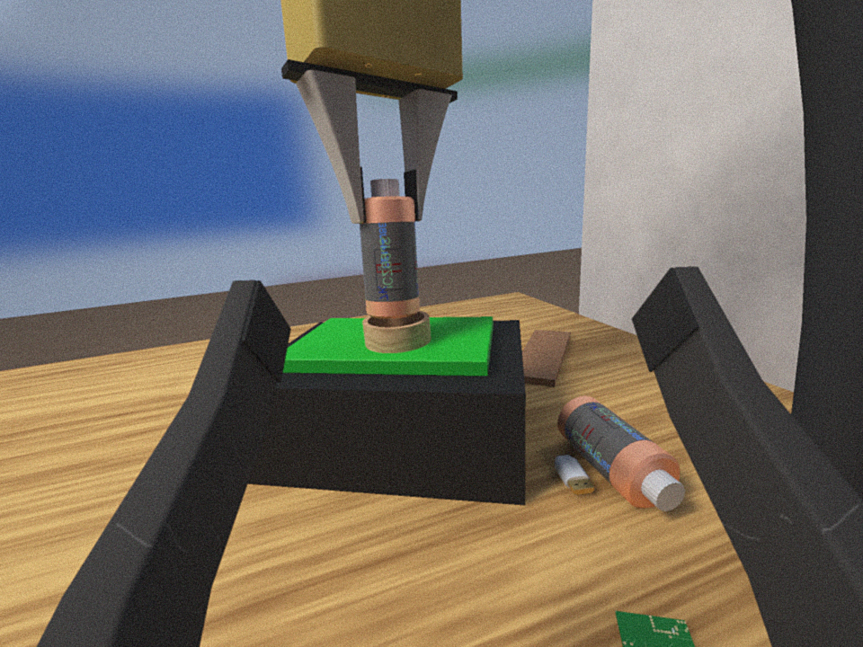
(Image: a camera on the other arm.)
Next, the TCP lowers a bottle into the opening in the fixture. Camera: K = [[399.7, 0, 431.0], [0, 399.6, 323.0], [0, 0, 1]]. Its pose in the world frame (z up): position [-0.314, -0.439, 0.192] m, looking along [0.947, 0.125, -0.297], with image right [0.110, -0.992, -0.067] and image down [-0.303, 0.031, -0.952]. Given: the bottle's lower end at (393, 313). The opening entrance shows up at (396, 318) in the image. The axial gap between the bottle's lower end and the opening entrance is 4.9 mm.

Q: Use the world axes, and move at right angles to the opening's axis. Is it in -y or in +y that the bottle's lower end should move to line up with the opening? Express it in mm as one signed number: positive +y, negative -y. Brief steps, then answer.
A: Move right ≈ 1.5 mm, along [0.22, -0.97, 0.00]
Move away from the camera ≈ 3.6 mm, along [0.97, 0.22, 0.00]
y: 1.5 × -0.97 + 3.6 × 0.22 = -0.7 mm
Answer: -0.7

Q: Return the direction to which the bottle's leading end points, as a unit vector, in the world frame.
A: [-0.08, 0.01, -1.00]

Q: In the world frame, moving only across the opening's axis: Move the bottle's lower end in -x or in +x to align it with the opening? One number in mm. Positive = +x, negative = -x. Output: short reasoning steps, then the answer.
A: Move right ≈ 1.5 mm, along [0.22, -0.97, 0.00]
Move away from the camera ≈ 3.6 mm, along [0.97, 0.22, 0.00]
x: 1.5 × 0.22 + 3.6 × 0.97 = 3.8 mm
Answer: +3.8

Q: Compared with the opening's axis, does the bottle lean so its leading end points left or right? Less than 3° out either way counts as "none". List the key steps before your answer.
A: Leading end at (393, 313)
50 mm back along its center line: (388, 244)
If it were straight, that would be at (386, 244)
The difference has a component of 2.2 px right
At about 1.43 px/mm, that's 2.2 / 1.43 = 1.5 mm
Its rear end leans asin(1.5 / 50) = 2° that way, so its leading end points left
Answer: none

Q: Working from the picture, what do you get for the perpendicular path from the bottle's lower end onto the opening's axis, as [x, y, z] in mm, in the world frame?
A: [3.8, -0.7, 0.0]

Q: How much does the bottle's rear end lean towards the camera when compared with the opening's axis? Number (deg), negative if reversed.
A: -4

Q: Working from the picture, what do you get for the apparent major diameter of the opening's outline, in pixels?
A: 57 px

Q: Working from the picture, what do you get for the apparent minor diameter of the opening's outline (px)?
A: 16 px

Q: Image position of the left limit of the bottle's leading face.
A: (369, 315)

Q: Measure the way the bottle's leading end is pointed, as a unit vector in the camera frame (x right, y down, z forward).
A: [0.04, 0.97, 0.22]

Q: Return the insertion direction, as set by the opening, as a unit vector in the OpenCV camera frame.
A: [0.07, 0.95, 0.30]

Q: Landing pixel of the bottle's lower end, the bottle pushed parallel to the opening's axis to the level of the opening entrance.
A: (394, 319)
